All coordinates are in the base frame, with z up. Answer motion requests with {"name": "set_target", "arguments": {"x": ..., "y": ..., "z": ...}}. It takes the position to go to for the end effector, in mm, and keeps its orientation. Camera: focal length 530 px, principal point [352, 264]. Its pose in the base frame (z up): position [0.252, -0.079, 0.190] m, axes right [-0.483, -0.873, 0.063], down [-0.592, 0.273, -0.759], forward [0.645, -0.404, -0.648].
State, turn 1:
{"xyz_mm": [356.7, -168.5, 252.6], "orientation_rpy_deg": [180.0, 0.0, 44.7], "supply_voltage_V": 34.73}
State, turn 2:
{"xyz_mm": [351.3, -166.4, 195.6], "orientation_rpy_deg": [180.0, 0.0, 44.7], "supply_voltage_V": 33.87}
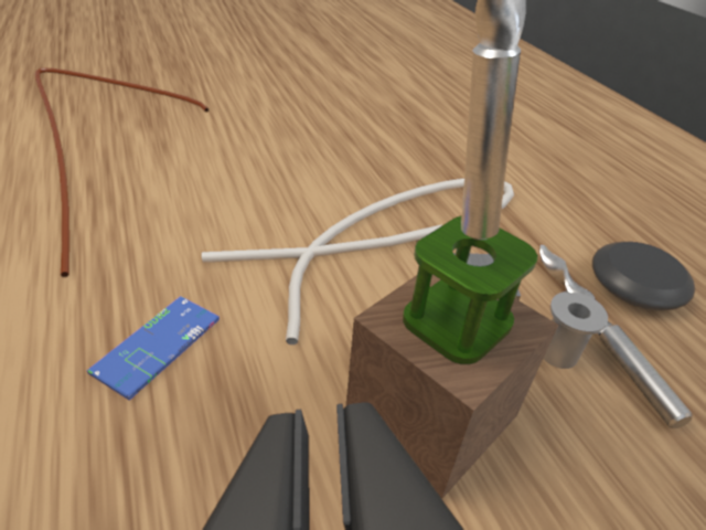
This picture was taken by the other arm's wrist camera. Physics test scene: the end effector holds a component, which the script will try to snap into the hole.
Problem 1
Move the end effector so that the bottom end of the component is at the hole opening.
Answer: {"name": "set_target", "arguments": {"x": 354.3, "y": -169.9, "z": 184.4}}
